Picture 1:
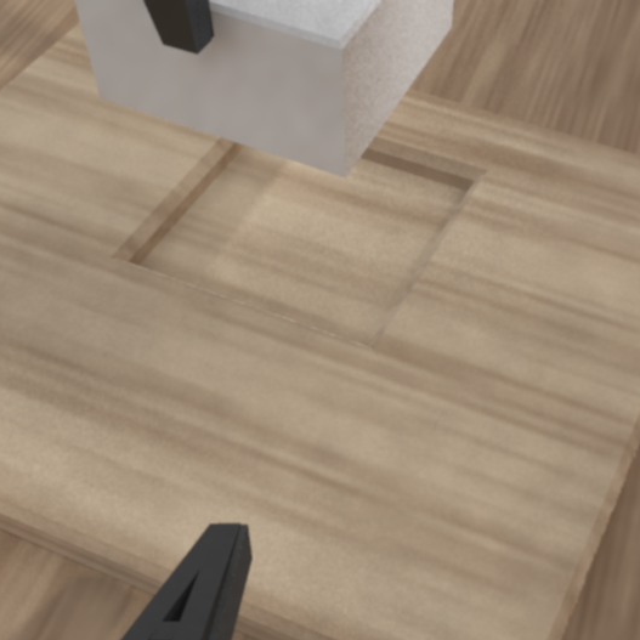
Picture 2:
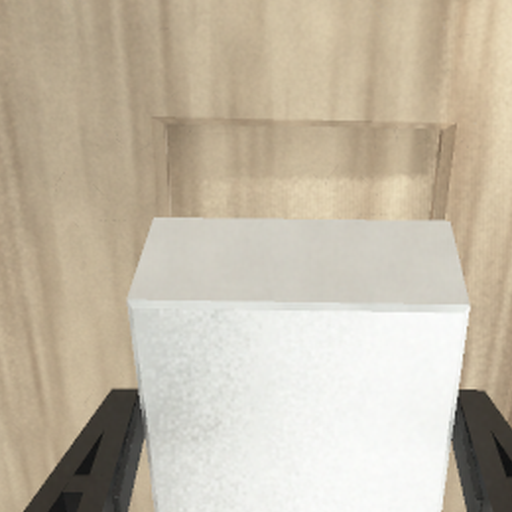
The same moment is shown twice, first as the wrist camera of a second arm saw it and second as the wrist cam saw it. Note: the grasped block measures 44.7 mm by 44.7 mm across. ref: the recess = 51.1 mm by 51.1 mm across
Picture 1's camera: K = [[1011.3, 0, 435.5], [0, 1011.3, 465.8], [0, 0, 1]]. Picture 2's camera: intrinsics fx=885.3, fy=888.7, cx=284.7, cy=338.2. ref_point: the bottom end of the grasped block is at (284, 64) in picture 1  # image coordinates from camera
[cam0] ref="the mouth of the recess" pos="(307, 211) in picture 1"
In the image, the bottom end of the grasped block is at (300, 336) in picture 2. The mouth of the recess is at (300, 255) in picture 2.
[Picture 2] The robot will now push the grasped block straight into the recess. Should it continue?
Yes. It's lined up and straight, so slide it straight in.
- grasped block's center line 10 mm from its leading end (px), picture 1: (279, 11)
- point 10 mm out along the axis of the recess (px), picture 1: (303, 170)
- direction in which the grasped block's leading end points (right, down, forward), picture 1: [-0.05, 0.55, 0.83]
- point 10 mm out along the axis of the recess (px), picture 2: (300, 281)
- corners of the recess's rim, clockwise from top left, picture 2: (162, 127), (444, 133), (416, 363), (177, 358)
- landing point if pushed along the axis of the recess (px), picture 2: (300, 246)
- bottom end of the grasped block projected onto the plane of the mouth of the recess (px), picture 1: (298, 208)
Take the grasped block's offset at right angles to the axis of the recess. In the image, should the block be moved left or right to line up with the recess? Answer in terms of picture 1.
Right
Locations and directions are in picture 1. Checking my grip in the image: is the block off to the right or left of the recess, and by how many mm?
Left, 1.7 mm
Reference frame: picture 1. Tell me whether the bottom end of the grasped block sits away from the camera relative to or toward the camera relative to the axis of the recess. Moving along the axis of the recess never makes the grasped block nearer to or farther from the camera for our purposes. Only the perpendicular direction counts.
away
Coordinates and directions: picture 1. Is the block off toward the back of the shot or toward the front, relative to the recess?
Toward the back
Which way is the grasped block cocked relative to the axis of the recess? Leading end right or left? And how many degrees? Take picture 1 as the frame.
left, 1°
